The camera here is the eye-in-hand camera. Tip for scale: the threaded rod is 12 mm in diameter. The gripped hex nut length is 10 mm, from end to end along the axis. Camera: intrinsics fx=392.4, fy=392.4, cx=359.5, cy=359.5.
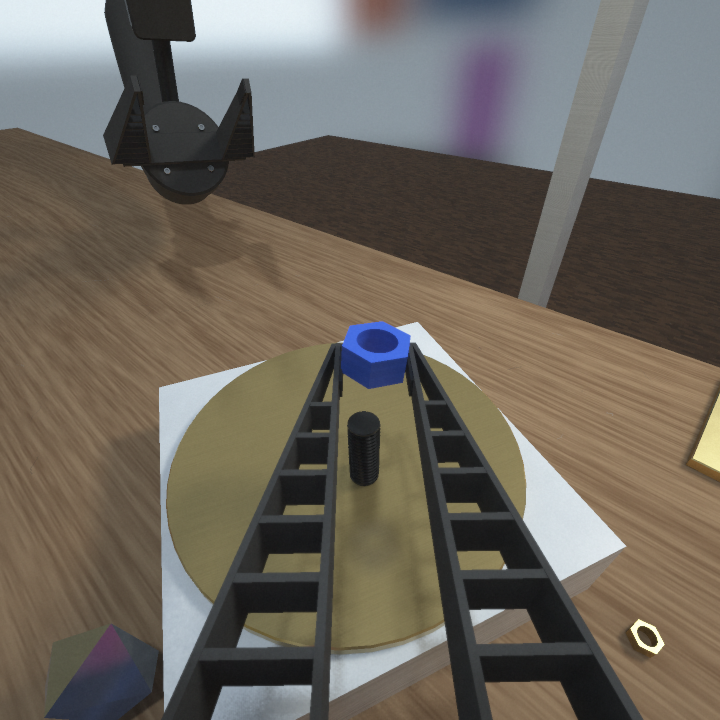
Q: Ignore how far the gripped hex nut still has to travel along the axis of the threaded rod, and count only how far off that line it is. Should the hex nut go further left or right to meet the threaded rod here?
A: left

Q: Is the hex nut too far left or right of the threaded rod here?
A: right

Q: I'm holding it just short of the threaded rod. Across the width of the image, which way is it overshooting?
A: To the right.

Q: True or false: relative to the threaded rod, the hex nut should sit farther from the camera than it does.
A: False

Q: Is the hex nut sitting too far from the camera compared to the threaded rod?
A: Yes

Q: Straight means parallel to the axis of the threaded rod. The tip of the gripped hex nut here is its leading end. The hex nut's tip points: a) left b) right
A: a
